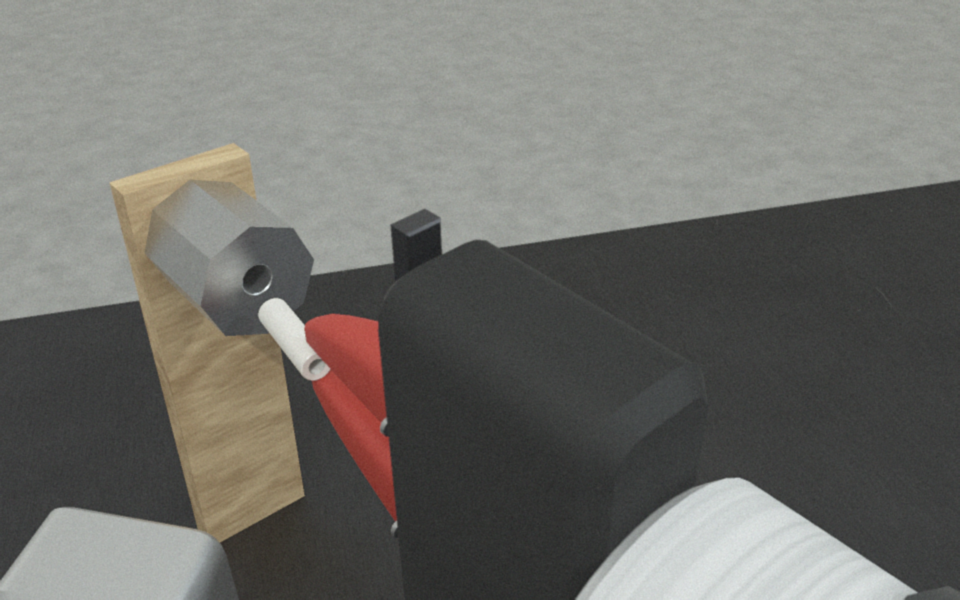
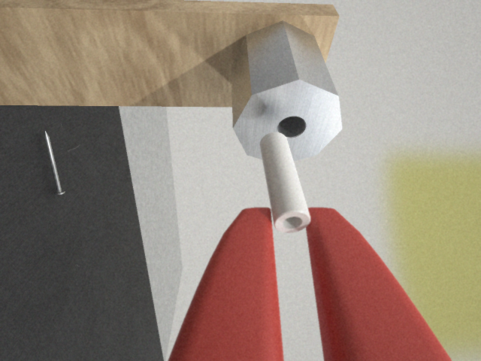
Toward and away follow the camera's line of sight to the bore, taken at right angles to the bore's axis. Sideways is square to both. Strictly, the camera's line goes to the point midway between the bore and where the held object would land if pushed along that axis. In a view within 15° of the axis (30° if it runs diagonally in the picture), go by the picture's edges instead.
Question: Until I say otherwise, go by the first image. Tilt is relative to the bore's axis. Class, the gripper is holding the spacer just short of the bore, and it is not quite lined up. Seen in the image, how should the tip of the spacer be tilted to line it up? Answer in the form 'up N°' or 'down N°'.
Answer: down 6°
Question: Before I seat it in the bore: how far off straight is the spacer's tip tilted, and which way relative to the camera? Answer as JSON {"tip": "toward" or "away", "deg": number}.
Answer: {"tip": "away", "deg": 5}
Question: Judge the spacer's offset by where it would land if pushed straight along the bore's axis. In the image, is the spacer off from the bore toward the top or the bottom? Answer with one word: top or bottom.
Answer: bottom
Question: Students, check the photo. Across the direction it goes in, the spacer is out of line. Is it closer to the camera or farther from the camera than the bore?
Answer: Farther
